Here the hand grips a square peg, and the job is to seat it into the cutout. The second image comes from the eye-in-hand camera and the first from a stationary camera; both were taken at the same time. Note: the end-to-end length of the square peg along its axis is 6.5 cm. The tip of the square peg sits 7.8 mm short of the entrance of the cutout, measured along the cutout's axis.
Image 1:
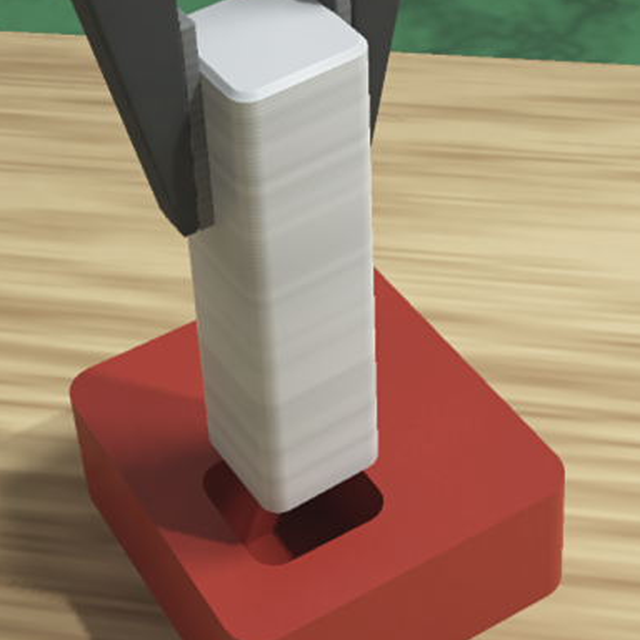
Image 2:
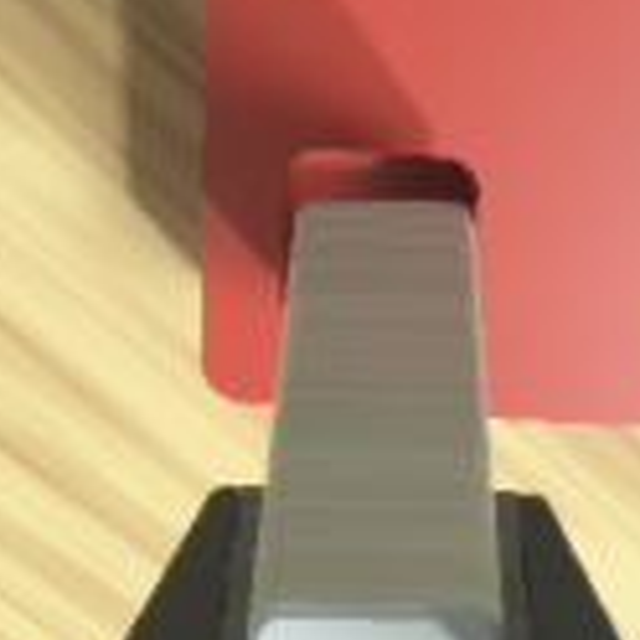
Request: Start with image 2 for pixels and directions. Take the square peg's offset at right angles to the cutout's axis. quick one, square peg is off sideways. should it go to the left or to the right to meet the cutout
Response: to the left
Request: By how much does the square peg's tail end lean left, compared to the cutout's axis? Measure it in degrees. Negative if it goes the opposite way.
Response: 0
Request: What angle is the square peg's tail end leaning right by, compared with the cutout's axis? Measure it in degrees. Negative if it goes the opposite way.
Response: 0
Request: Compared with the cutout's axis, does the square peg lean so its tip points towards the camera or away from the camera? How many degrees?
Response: Towards, 2 deg
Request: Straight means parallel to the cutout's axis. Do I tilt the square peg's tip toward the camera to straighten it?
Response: No.
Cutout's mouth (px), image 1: [291, 491]
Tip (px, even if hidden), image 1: [292, 448]
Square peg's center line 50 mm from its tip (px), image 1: [272, 144]
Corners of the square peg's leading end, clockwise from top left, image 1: [210, 436], [309, 385], [376, 460], [274, 516]
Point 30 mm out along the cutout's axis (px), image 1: [275, 321]
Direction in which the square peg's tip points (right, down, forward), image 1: [0.06, 0.80, 0.60]
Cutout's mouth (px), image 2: [377, 245]
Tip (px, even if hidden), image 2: [383, 279]
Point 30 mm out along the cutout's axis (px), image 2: [373, 383]
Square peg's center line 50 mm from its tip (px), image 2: [376, 581]
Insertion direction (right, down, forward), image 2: [0.01, -0.53, 0.85]
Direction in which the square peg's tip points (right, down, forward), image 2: [0.01, -0.56, 0.83]
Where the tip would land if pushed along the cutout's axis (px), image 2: [383, 247]
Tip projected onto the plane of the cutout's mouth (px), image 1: [296, 490]
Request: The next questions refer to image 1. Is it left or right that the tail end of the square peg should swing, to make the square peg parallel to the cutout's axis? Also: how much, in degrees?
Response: Left, 1 deg
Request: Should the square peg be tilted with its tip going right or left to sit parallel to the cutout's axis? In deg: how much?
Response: Right, 1 deg
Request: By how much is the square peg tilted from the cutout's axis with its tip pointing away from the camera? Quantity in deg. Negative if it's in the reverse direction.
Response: 2
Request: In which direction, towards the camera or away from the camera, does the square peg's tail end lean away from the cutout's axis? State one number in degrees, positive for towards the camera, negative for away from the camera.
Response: 2
